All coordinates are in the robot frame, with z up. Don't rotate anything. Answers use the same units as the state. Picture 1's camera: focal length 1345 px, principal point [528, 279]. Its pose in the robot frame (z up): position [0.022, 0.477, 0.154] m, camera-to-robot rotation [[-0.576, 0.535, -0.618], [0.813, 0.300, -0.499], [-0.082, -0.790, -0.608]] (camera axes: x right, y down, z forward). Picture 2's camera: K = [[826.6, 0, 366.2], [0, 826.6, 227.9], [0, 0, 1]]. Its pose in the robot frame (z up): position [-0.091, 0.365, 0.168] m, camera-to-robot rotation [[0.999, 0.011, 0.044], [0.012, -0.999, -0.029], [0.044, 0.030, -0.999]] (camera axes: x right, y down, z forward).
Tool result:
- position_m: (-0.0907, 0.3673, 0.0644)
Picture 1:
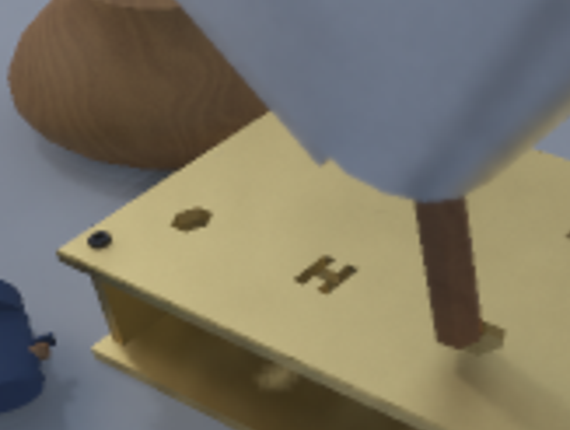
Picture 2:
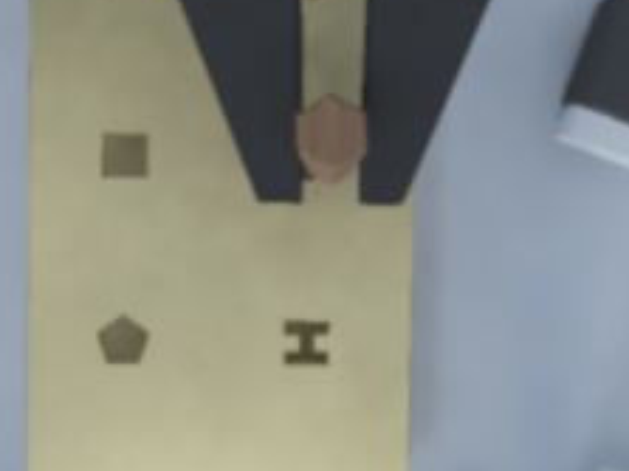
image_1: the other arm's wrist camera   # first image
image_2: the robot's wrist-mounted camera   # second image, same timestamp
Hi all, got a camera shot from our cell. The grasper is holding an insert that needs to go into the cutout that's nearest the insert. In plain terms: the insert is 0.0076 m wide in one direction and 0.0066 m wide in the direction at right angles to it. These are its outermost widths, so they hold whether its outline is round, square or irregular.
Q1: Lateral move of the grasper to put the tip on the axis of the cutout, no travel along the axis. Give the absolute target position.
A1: (-0.0945, 0.3681, 0.0644)
